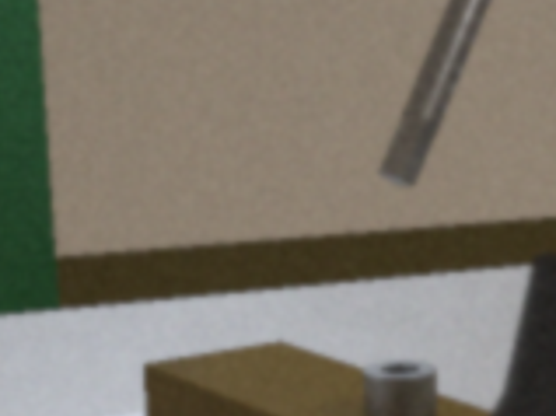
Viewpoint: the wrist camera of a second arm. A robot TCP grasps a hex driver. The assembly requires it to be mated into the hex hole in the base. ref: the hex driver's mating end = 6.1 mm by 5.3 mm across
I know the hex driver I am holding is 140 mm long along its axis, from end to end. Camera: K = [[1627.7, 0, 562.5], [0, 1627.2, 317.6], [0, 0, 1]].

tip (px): [395, 180]
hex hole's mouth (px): [399, 369]
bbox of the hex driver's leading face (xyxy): [378, 172, 413, 188]
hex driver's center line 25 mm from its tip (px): [455, 35]
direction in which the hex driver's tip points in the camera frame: [-0.35, 0.92, -0.18]
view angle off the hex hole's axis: 76 degrees
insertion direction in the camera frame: [0.00, 0.98, 0.21]
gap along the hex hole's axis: 29.5 mm
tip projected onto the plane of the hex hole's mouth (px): [400, 369]
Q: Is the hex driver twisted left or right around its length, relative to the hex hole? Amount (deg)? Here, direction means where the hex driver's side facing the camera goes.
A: Hard to tell from this view: probably between 15 degrees left and 26 degrees right. I'd look again from closer, or from another side.
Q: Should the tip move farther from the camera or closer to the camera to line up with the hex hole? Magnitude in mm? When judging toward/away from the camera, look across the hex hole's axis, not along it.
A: Unclear from this view: probably between 3.0 mm closer and 7.0 mm farther. I'd look again from closer, or from another side.
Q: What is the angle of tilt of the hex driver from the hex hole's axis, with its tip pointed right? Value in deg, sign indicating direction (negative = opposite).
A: -23
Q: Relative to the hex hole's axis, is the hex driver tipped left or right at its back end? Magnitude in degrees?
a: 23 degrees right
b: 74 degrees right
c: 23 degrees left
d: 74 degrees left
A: a
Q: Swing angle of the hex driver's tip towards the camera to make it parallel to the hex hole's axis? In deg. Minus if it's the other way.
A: -21
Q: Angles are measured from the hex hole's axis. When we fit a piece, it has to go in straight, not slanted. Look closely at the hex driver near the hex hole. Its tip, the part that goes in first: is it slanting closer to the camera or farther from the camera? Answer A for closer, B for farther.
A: A
